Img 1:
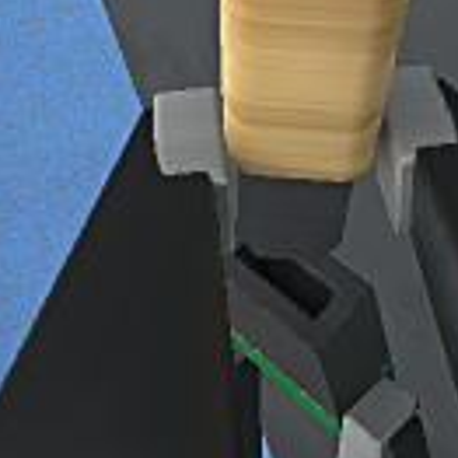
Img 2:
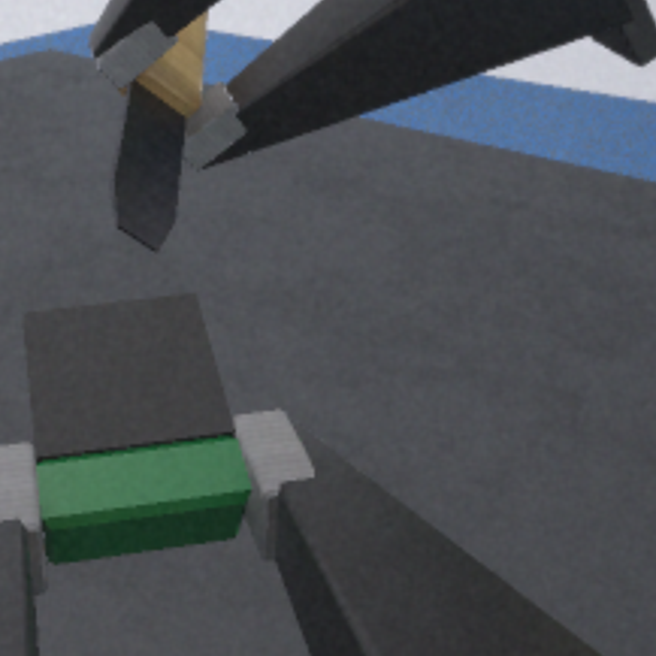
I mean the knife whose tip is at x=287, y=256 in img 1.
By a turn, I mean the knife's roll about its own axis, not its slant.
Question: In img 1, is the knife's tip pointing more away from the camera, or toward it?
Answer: Away
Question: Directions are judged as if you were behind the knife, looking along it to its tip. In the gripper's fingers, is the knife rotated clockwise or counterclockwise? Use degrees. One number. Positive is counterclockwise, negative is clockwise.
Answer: -11
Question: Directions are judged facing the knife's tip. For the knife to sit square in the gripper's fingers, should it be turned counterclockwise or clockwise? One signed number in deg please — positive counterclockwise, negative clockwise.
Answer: -11
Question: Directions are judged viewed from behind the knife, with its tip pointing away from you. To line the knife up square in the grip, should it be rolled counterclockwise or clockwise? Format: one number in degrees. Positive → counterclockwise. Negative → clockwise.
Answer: 11
